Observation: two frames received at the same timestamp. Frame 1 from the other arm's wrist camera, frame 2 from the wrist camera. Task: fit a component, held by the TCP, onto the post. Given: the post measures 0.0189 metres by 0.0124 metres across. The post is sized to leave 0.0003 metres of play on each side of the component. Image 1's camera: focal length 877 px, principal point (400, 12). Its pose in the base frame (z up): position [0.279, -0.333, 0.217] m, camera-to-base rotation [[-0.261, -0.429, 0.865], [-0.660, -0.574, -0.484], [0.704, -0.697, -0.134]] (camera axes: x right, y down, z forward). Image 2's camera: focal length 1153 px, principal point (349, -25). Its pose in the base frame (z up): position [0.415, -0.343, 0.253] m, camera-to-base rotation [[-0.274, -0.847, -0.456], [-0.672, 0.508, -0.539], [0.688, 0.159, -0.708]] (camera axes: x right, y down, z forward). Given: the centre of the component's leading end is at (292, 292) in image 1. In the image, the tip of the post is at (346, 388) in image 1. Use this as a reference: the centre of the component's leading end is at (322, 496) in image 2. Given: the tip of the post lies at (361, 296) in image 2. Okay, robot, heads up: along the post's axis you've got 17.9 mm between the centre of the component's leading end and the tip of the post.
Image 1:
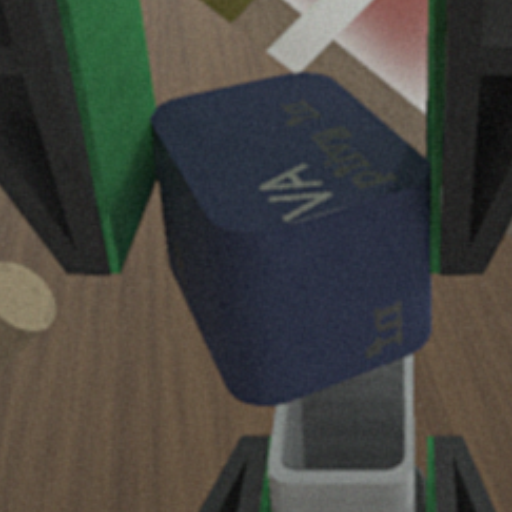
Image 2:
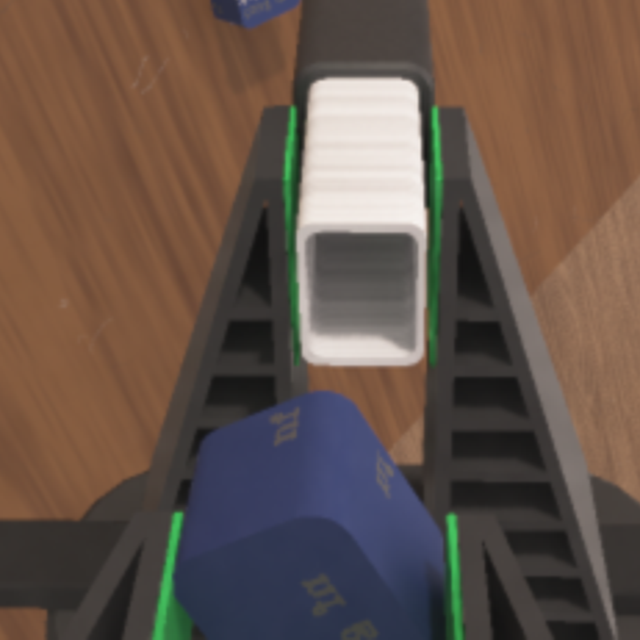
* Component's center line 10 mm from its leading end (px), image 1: (283, 178)
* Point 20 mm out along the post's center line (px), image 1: (339, 218)
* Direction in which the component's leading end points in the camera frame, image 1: [0.02, 0.94, 0.33]
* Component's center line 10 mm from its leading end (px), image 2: (314, 595)
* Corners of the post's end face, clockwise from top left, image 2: (295, 222), (426, 223), (423, 365), (302, 364)
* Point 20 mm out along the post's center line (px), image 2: (359, 469)
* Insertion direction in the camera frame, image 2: [0.02, -0.48, 0.88]
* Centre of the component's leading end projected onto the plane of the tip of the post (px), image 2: (329, 342)
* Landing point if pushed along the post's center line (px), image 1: (303, 448)
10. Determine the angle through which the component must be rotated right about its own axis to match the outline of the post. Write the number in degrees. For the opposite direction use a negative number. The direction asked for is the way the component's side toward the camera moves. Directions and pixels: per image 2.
28
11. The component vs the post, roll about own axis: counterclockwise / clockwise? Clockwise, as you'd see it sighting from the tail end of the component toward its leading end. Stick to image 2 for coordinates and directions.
Counterclockwise
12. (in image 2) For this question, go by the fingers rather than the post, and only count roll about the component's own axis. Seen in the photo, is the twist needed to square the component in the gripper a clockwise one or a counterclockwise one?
It's a clockwise twist.
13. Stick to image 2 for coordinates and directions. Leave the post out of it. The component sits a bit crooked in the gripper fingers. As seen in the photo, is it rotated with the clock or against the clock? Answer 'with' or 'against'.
against
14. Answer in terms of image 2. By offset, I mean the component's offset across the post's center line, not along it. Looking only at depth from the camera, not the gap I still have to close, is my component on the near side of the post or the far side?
It's on the far side.
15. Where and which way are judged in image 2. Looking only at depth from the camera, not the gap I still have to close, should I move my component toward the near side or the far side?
Toward the near side.
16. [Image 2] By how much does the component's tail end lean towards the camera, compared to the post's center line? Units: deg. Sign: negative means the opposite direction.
7
